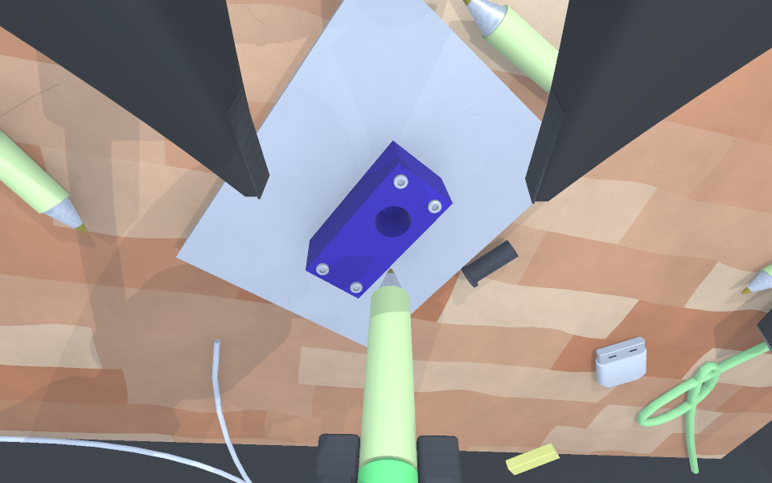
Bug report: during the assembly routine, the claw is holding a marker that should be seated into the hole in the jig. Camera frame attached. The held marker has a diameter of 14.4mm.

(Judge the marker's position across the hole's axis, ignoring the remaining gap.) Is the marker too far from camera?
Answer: Yes
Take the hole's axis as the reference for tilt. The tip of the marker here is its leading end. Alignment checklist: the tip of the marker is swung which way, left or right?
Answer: right
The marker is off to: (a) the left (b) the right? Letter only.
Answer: a
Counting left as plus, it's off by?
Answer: 4 mm
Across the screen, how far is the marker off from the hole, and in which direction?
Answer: 4 mm to the left
